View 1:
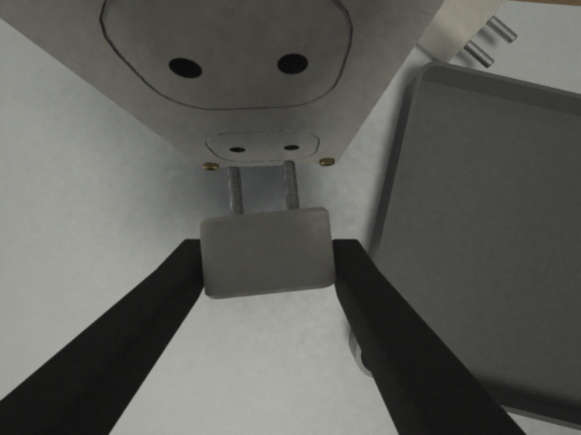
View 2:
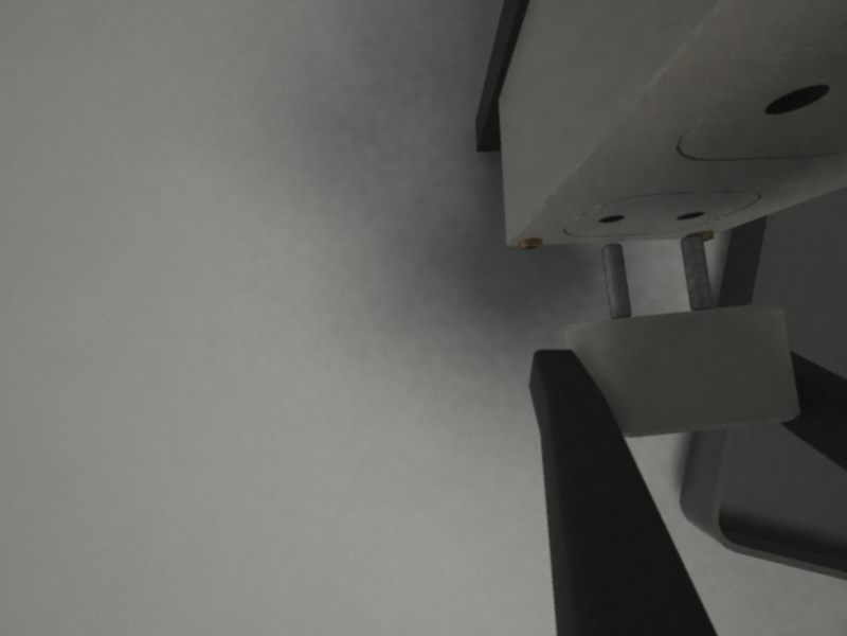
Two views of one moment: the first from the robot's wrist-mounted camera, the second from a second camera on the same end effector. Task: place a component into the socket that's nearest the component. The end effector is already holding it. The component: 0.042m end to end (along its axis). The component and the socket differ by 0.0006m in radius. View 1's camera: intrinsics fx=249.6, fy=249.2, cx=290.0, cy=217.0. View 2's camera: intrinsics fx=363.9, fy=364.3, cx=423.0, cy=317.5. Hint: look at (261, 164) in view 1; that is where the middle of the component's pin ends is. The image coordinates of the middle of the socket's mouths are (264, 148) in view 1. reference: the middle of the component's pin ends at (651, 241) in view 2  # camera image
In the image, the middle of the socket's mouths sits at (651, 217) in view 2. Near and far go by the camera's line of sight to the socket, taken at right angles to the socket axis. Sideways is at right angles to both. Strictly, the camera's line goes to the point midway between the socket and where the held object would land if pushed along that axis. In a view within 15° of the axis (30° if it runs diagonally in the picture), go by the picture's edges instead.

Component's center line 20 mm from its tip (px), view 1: (266, 222)
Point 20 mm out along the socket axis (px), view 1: (266, 205)
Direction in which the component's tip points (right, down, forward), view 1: [-0.10, -0.99, 0.06]
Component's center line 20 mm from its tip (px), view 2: (663, 325)
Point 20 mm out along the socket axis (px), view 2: (657, 300)
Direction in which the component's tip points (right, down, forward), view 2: [-0.10, -0.99, 0.06]
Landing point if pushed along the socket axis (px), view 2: (649, 215)
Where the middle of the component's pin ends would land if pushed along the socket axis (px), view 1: (260, 147)
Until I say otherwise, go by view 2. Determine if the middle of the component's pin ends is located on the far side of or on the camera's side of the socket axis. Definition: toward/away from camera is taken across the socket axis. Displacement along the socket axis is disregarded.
Camera's side
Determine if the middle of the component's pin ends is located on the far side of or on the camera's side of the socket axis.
Camera's side
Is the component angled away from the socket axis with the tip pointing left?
Yes
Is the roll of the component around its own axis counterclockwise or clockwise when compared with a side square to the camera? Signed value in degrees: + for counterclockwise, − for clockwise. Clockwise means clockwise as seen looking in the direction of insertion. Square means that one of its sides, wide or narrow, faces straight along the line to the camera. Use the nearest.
-33
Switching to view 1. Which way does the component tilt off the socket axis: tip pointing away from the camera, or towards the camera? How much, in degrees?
1° away
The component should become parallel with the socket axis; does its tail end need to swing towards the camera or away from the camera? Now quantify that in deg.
1° away
